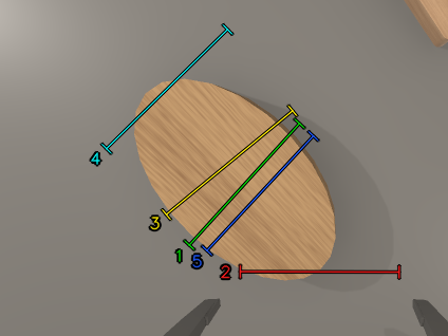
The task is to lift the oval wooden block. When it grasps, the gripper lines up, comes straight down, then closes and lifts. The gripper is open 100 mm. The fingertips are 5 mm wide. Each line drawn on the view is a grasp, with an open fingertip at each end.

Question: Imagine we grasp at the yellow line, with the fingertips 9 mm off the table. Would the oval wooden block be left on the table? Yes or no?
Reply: No
